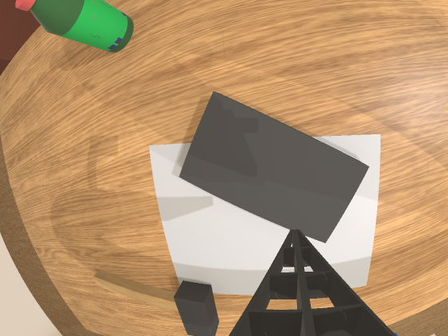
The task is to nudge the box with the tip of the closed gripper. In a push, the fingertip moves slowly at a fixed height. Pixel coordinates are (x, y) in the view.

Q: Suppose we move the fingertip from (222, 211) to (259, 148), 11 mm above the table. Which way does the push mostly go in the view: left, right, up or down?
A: up

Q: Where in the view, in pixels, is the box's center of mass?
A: (272, 170)

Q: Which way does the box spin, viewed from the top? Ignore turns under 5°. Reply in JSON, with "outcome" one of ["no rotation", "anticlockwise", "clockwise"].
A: {"outcome": "clockwise"}
